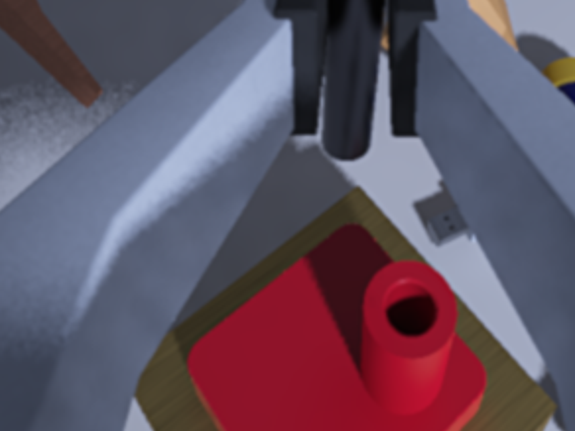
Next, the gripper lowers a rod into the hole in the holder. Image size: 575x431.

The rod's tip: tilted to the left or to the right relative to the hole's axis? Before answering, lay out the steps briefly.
Tip at (346, 139)
30 mm back along its center line: (353, 42)
If it were straight, that would be at (347, 53)
The difference has a component of 4.9 px to the right
At about 5.22 px/mm, that's 4.9 / 5.22 = 0.9 mm
Its rear end leans asin(0.9 / 30) = 2° that way, so its tip points to the left
Final answer: left

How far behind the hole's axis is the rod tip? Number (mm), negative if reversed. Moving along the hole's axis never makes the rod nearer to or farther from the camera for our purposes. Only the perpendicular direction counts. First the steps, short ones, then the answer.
Tip at (346, 139), hole at (410, 307)
Gap along the axis ≈ 33.4 mm
Pushed straight in, it lands at (345, 215)
Its miss has a component of 85.3 px away from the viewer
Scale that way ≈ 4.32 px/mm
Offset = 85.3 / 4.32 = 19.7 mm
Final answer: 19.7

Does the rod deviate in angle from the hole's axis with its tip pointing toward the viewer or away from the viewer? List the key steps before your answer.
If it were straight, the rod would be seen about 32° from end-on
It's seen about 37° from end-on
Its rear end leans 37 - 32 = 5° away from the viewer, so its tip points toward the viewer
Final answer: toward

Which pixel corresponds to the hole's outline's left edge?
(385, 305)

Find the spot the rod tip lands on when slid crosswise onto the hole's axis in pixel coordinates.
(420, 237)
